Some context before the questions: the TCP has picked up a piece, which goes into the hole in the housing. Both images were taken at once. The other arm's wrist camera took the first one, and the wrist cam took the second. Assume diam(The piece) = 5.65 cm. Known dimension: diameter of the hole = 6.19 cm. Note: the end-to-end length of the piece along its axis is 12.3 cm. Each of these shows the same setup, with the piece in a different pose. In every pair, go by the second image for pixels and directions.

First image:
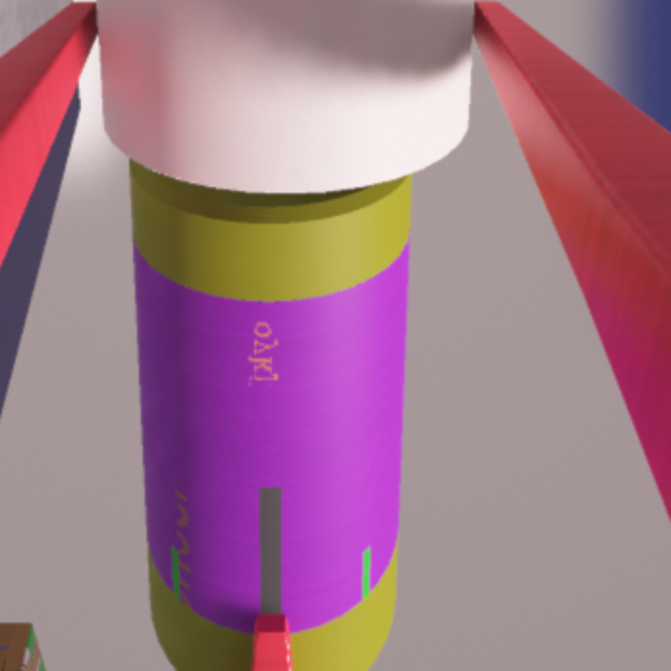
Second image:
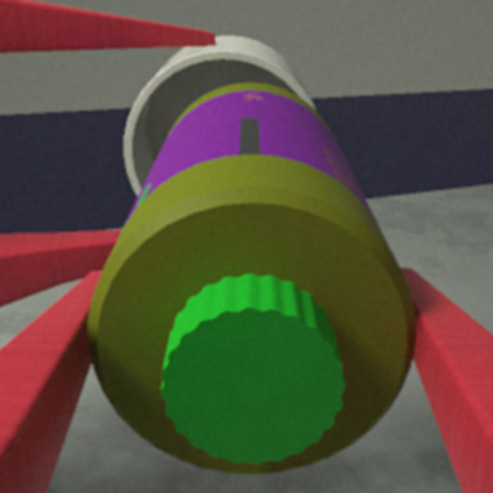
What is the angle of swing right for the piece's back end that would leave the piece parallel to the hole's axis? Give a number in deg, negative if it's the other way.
0
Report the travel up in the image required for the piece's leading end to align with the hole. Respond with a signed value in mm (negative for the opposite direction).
2.8

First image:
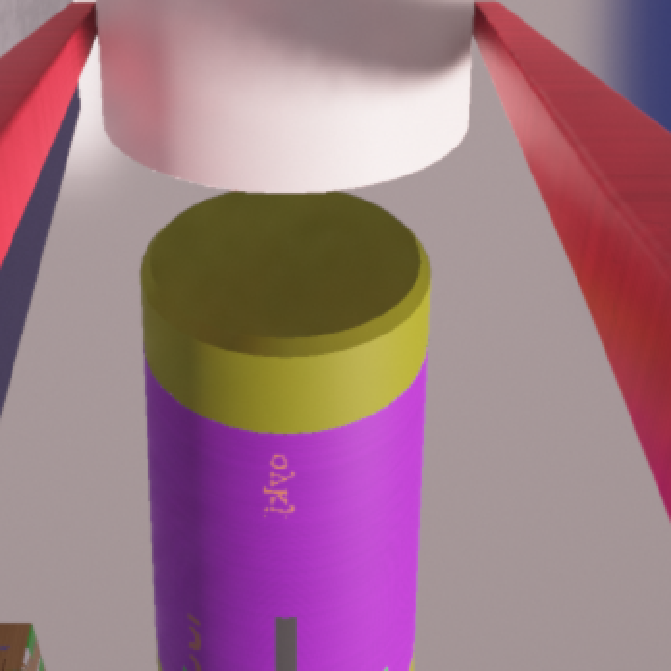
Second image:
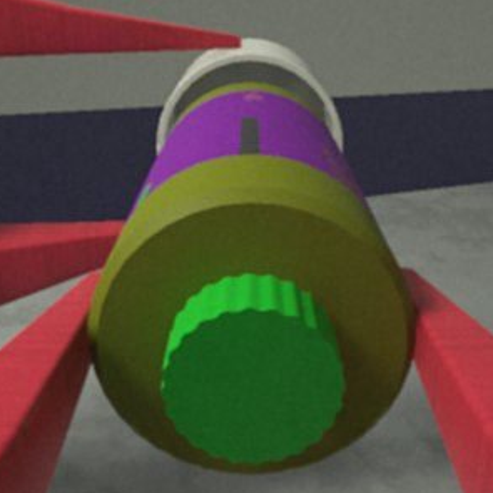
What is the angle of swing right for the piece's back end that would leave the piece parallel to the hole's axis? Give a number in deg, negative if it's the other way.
0
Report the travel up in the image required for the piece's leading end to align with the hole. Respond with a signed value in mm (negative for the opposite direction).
0.0

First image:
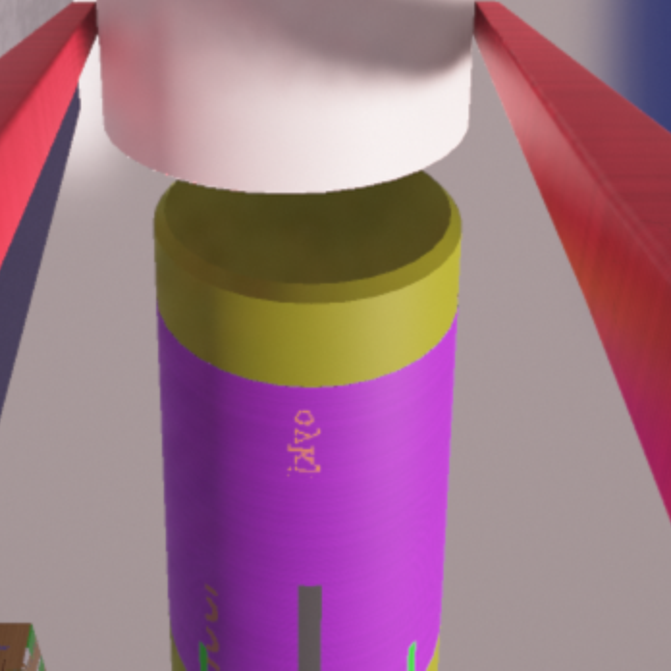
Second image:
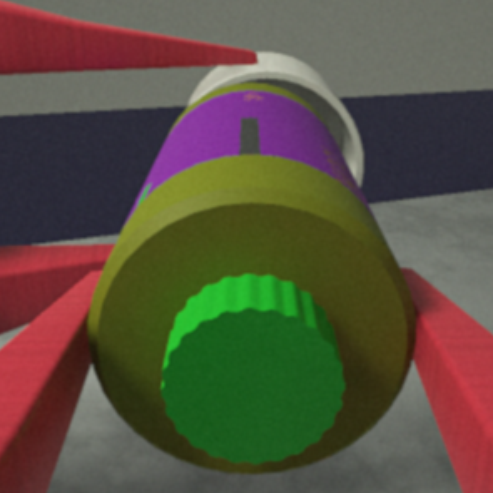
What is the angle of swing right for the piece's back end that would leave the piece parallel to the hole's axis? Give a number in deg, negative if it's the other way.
0
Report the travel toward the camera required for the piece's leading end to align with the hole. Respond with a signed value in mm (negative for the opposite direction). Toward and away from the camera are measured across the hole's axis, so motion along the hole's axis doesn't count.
-4.2

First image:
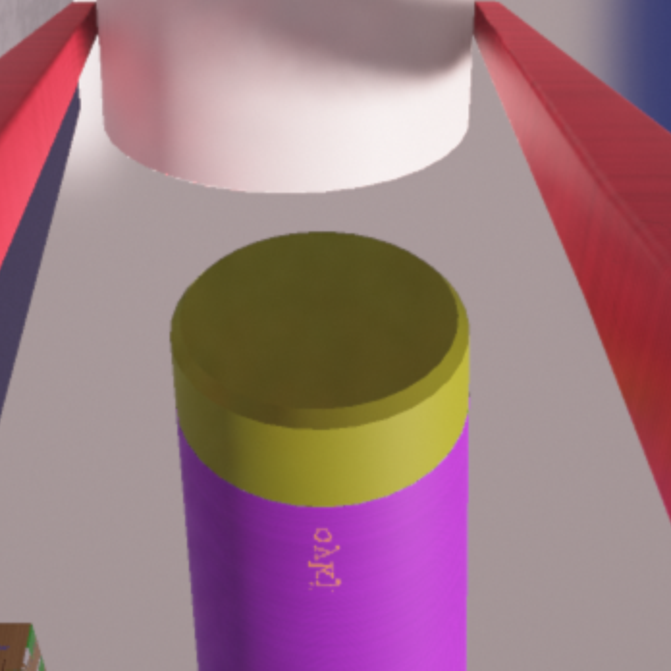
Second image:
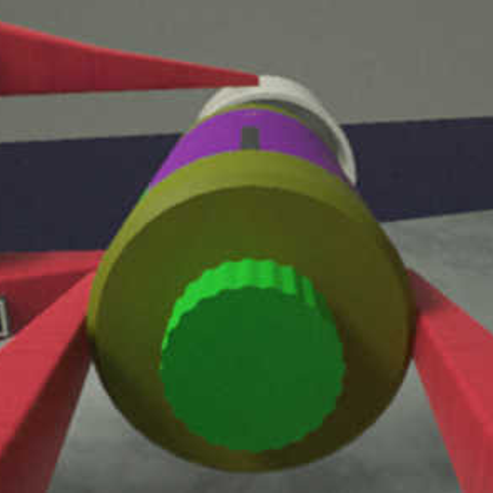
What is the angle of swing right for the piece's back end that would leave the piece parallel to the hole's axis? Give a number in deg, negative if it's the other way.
0
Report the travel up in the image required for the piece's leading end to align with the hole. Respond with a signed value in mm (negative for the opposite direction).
-6.1

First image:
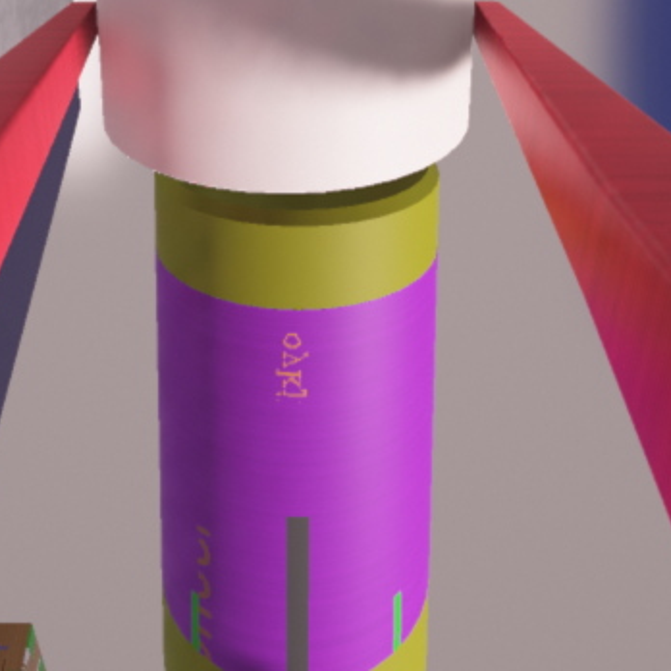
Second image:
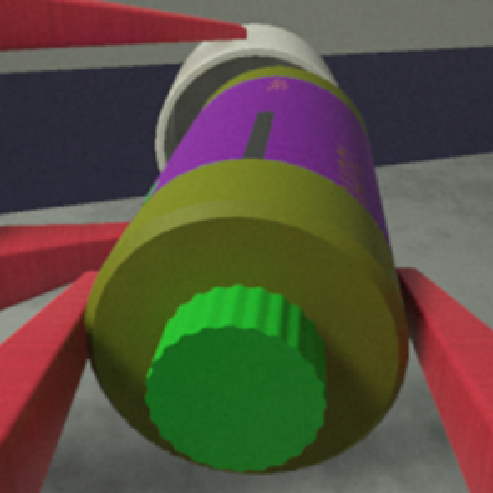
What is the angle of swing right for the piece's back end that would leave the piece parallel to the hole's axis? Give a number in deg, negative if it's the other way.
6
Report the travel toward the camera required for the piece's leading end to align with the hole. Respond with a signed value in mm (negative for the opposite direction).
-1.6
